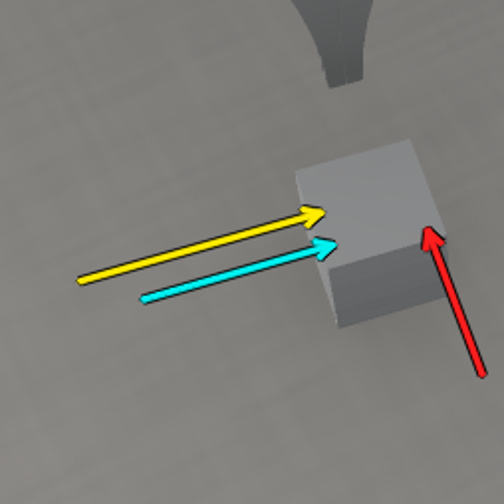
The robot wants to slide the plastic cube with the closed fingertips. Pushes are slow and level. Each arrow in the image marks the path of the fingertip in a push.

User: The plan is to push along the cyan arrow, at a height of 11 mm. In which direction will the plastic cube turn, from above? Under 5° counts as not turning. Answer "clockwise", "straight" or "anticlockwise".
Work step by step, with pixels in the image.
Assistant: The push goes from (143, 299) to (332, 245).
In the image, it goes mostly right.
The center of mass is at (374, 234).
The push's line passes through the center of mass.
Pushing right, through the center of mass, slides it with almost no turn.
Answer: straight
